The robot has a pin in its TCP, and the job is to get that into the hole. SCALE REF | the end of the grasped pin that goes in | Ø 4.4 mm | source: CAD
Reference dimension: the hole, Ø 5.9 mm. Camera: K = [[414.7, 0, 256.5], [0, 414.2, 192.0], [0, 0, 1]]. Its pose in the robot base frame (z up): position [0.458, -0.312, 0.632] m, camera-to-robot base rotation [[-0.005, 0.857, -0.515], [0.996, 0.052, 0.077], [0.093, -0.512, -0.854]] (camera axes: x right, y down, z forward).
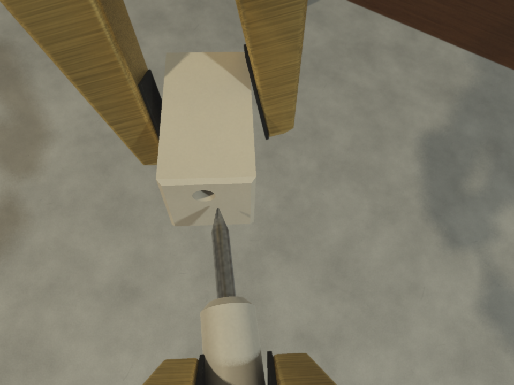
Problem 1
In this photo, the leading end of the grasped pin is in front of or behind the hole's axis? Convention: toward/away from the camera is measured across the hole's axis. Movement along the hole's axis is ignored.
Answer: Behind
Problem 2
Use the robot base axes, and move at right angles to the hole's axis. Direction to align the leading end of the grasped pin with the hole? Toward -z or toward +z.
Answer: +z
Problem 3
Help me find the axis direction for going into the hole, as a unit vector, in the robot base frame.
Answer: [-1.00, -0.06, 0.02]
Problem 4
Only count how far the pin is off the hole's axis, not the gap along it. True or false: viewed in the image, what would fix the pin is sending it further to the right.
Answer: False
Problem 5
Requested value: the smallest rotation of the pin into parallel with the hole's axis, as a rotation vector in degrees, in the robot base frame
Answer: [0, 0, -5]
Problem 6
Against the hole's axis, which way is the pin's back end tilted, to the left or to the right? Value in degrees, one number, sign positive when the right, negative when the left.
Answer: 5
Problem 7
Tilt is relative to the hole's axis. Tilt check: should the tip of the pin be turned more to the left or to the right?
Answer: right
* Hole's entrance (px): [203, 196]
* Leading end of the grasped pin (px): [217, 208]
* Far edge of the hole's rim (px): [204, 201]
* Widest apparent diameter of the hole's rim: 23 px
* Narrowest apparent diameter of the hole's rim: 11 px
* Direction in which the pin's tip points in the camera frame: [-0.13, -0.87, 0.48]
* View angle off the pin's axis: 63°
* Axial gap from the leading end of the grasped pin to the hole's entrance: 0.2 cm
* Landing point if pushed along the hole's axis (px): [217, 200]
